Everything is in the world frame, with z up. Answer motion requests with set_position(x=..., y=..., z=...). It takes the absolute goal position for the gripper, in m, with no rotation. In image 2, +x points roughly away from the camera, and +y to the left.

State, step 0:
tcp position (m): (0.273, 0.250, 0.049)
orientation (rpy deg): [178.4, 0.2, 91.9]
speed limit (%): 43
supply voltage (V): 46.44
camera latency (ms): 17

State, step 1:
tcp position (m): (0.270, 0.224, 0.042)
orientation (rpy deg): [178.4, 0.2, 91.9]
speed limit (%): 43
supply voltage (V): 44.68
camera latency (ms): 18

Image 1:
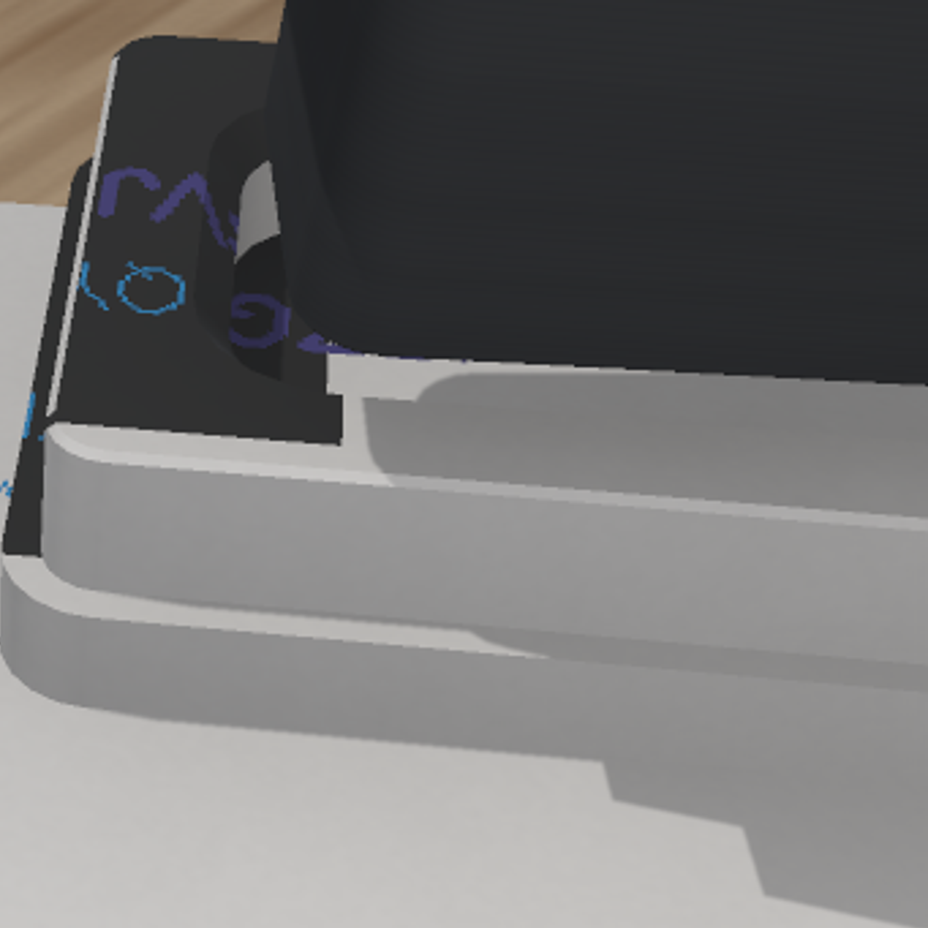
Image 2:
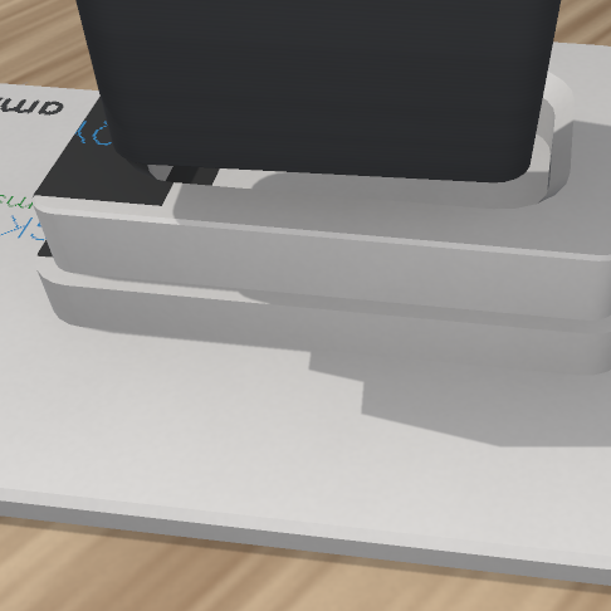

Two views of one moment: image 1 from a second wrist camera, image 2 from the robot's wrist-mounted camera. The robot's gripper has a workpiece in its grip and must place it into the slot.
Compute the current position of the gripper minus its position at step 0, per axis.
(-0.003, -0.026, -0.007)
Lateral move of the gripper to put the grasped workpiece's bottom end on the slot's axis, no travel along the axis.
set_position(x=0.279, y=0.222, z=0.042)
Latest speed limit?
43%
